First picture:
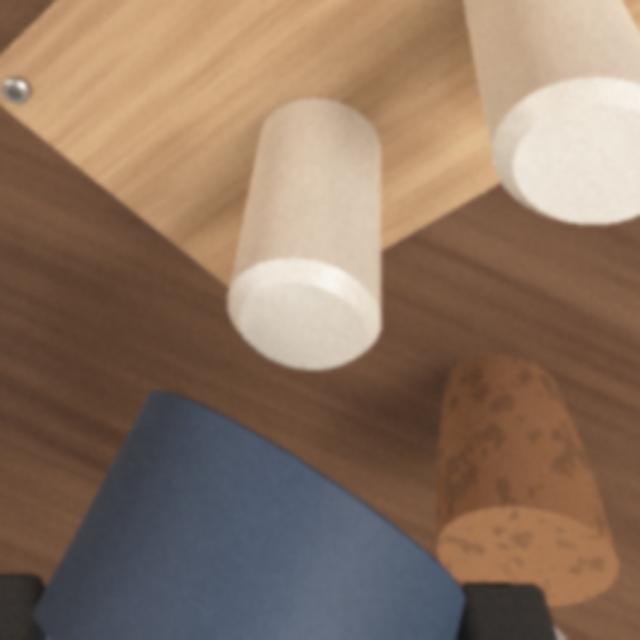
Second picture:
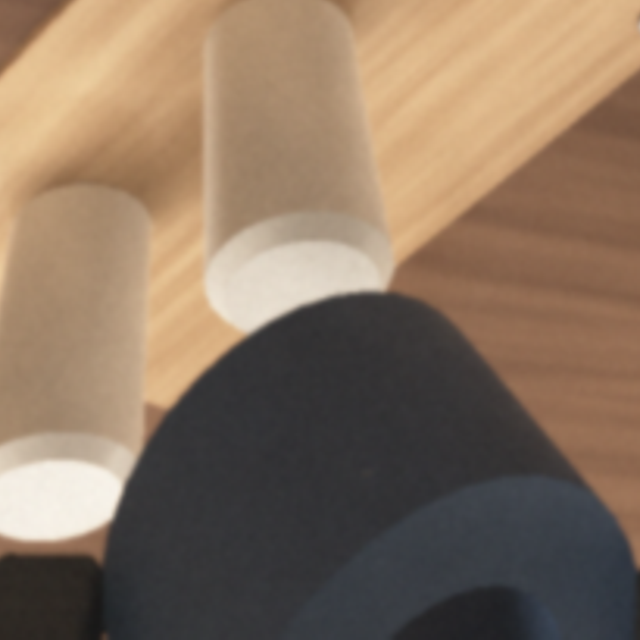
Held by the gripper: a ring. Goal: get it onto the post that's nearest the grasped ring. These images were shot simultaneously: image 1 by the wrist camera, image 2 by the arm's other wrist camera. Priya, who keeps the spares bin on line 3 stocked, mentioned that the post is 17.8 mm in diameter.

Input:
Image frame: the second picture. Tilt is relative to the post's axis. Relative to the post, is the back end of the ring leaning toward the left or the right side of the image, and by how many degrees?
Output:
Toward the right side, 20 degrees
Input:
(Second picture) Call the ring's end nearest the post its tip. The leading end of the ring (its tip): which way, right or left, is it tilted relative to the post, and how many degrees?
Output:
Left, 20°
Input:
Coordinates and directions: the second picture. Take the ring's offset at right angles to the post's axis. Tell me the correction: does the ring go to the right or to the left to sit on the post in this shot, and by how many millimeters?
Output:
To the right, 1 millimeter
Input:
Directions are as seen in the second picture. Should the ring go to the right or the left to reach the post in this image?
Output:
The right
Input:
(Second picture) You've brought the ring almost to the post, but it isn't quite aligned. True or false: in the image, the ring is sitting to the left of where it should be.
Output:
True
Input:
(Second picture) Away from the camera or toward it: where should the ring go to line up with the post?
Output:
Away from it
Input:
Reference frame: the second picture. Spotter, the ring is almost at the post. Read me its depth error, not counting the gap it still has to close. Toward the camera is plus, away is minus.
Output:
+1 mm
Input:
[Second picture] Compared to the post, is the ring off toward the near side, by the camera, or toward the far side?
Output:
Toward the near side, 1 mm.
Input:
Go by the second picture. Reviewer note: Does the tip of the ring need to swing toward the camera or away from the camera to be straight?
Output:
The tip needs to swing 19° toward the camera.
